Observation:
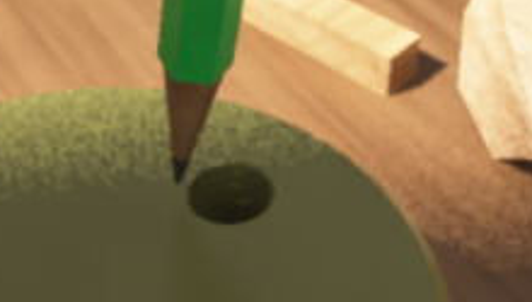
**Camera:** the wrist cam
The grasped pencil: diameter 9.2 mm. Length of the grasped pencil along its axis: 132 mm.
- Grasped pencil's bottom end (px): [177, 181]
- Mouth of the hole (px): [229, 191]
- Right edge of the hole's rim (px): [272, 188]
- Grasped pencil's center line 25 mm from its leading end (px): [197, 40]
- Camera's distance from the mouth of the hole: 15.7 cm
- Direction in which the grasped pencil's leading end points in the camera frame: [-0.16, 0.70, 0.69]
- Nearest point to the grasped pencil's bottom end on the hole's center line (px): [228, 175]
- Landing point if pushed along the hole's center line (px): [179, 197]

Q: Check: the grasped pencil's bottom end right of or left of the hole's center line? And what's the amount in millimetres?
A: Left, 6.8 mm

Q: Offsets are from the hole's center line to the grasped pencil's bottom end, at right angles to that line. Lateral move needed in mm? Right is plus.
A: 6.8 mm

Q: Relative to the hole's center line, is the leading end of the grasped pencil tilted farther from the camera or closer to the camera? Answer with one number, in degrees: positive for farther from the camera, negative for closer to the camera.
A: 5

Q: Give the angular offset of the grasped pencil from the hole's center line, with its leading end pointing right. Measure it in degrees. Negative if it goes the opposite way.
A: -9
